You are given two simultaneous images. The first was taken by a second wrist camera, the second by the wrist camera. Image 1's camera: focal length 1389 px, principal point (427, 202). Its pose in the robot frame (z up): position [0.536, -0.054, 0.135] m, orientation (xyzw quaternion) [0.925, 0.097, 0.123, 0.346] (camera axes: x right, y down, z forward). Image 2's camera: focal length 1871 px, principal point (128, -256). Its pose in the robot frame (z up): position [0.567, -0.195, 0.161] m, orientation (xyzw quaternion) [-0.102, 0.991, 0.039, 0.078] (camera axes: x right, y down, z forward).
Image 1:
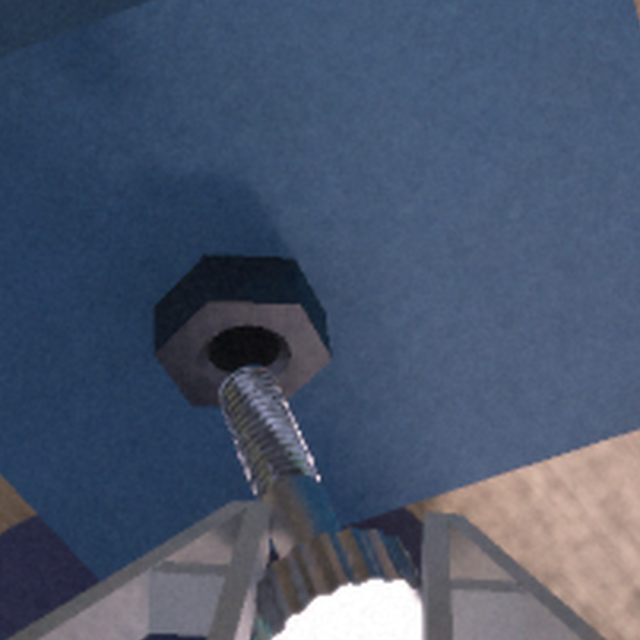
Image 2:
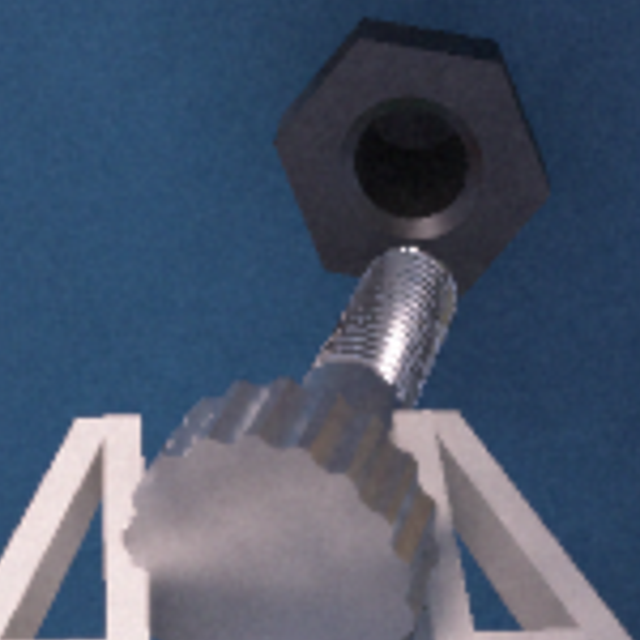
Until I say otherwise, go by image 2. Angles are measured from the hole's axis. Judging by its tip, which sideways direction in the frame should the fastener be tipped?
Left

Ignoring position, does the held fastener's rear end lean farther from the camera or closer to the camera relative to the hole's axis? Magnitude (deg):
7 deg farther

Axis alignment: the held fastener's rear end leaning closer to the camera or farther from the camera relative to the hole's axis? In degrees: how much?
7 deg farther

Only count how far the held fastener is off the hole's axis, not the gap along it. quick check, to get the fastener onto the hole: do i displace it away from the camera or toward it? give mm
toward the camera, 5.2 mm

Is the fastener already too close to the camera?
No
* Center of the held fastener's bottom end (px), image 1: (246, 387)
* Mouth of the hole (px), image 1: (244, 357)
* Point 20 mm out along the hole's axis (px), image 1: (258, 517)
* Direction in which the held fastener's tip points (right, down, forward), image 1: [-0.37, -0.55, 0.75]
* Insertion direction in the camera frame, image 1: [-0.16, -0.66, 0.73]
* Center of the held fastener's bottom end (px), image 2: (412, 290)
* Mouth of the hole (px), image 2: (410, 168)
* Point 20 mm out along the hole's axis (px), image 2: (405, 270)
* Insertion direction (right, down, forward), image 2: [0.16, -0.06, 0.98]
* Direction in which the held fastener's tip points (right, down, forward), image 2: [0.36, -0.17, 0.92]
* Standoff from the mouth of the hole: 8.6 mm
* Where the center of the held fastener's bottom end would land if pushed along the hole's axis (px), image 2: (414, 245)
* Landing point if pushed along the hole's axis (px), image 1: (241, 323)

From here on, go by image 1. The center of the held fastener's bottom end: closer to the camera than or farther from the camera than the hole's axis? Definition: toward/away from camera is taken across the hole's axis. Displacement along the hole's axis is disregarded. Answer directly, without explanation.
Closer

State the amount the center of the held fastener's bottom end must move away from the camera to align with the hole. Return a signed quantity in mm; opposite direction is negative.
5.2
